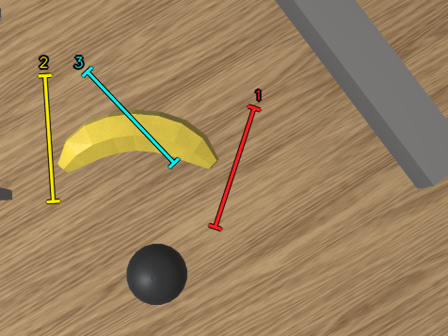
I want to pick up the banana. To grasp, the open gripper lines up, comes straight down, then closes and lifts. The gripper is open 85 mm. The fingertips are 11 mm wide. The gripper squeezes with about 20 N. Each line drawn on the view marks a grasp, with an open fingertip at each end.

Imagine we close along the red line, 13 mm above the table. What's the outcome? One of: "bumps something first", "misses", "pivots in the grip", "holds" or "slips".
misses
